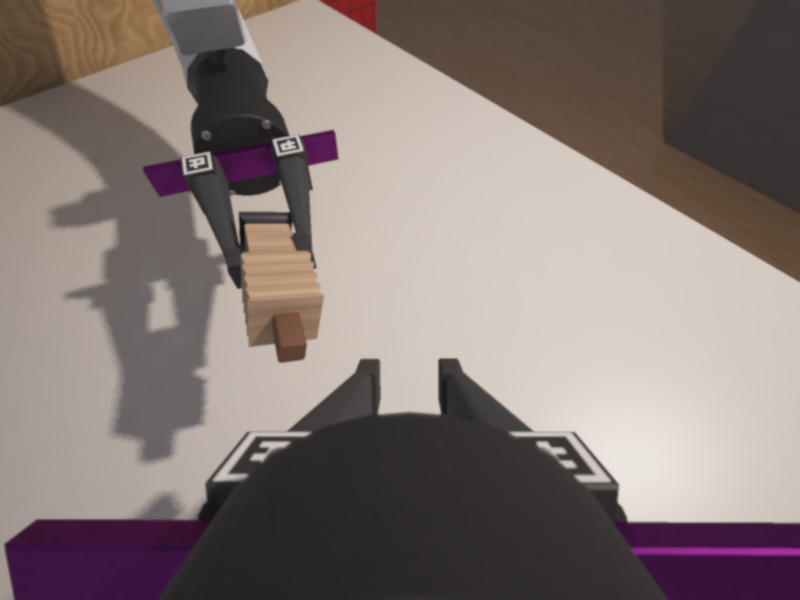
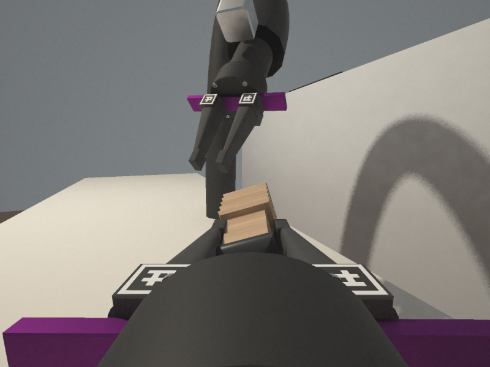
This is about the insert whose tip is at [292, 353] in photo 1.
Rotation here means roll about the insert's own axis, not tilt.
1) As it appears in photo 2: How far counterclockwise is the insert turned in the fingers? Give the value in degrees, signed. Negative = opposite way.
17
